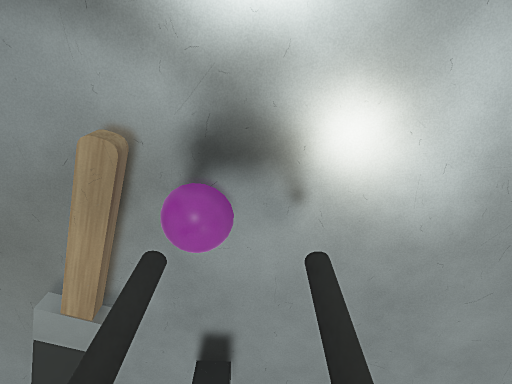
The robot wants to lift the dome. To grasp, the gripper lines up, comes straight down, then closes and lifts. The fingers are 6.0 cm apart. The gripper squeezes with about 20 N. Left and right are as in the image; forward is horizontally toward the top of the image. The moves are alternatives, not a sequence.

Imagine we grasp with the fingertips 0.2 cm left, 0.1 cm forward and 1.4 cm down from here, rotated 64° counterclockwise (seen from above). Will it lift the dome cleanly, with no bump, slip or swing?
No.

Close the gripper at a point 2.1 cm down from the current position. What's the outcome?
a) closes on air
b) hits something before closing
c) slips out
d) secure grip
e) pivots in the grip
b
